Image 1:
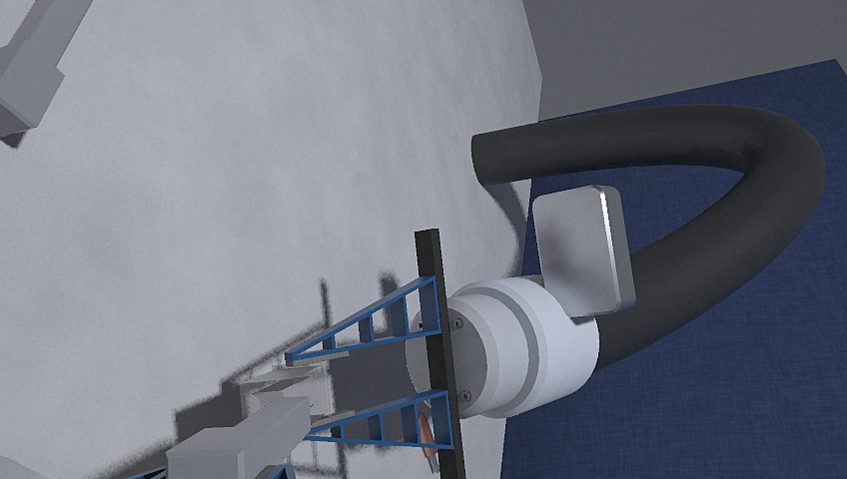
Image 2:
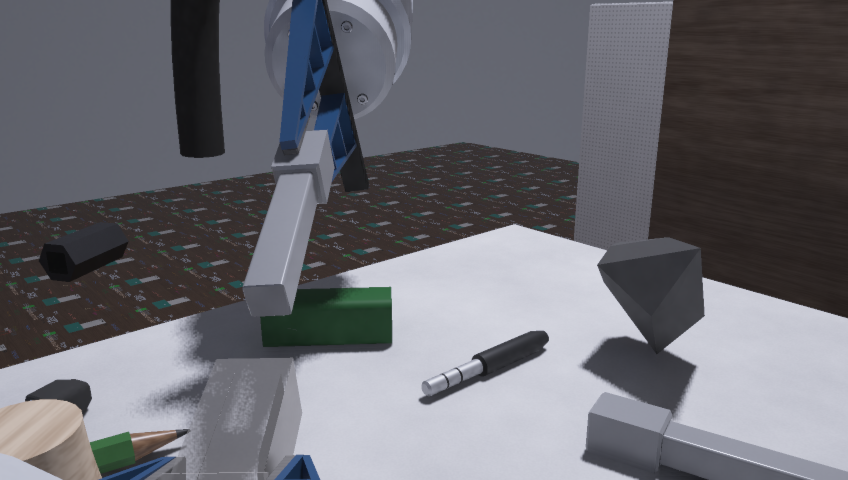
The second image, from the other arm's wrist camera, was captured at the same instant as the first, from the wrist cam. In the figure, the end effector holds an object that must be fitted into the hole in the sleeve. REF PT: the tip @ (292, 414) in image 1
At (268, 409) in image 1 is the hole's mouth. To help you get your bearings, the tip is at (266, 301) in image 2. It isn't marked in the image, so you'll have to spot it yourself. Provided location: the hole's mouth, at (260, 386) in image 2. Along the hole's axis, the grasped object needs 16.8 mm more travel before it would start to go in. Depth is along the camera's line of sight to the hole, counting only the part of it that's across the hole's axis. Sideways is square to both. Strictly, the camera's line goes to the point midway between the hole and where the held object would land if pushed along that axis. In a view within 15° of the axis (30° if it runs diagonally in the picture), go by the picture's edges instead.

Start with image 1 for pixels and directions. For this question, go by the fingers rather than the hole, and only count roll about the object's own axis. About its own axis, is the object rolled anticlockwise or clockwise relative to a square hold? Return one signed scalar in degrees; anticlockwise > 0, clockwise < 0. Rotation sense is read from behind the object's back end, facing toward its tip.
4
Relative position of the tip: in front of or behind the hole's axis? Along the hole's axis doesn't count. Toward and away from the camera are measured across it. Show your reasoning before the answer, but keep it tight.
Image 1: tip at (292, 414), hole at (268, 409)
Image 2: tip at (266, 301), hole at (260, 386)
Let g be the gap along the axis, d the offset away from image 1's camera, and s the offset downward in image 1
s ≈ 5.7 mm
In image 1 it looks -5.8 mm out along the axis: 0.39 g + 0.92 d - 0.03 s = -5.8
In image 2 it looks 21.5 mm out along the axis: 0.71 g - 0.7 d + 0.04 s = 21.5
Solving: g = 16.9 mm, d = -13.3 mm
=> in front
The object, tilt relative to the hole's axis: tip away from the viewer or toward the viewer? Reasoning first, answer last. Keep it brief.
If it were straight, the object would be seen about 21° from end-on
It's seen about 16° from end-on
Its back end leans 21 - 16 = 5° toward the viewer, so its tip points away from the viewer
=> away
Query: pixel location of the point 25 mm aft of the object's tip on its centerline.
(273, 431)
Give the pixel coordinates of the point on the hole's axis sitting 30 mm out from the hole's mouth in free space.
(232, 428)
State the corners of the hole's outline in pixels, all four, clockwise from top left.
(250, 393), (282, 390), (286, 424), (253, 427)
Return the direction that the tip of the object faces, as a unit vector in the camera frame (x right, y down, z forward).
[0.02, 0.07, 1.00]
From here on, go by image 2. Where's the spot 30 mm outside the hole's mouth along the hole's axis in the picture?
(282, 313)
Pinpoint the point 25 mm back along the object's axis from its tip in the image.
(283, 243)
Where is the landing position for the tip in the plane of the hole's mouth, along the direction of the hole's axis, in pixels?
(252, 343)
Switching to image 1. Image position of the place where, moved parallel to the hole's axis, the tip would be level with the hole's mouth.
(308, 404)
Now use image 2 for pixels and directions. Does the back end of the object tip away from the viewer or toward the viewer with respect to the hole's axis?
toward
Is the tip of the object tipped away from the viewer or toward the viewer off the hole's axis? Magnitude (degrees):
6 degrees away
